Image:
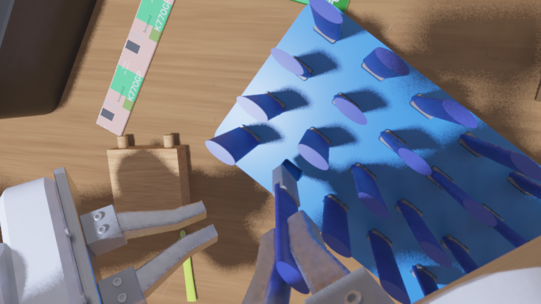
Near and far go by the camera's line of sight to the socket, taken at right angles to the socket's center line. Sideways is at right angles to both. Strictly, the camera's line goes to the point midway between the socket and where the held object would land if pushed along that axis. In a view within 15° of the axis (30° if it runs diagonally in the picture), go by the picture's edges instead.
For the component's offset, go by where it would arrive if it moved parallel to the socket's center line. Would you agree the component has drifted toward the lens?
Yes
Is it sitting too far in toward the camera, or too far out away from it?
Too far in toward the camera
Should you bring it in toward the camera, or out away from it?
Out away from it
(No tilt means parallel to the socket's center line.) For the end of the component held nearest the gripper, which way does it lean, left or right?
right
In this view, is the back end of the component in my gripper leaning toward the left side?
No
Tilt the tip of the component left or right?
Right
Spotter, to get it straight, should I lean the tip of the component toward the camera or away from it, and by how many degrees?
Away from the camera, 6°
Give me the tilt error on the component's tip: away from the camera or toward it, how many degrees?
Toward the camera, 6°
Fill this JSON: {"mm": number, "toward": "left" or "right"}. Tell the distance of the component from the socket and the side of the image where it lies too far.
{"mm": 2, "toward": "left"}
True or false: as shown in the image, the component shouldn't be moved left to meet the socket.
True
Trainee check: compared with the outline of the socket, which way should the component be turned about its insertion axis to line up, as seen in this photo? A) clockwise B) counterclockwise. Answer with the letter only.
B
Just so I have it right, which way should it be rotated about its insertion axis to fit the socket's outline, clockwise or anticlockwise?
Anticlockwise
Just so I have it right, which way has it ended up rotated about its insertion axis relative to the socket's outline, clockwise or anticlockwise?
Clockwise
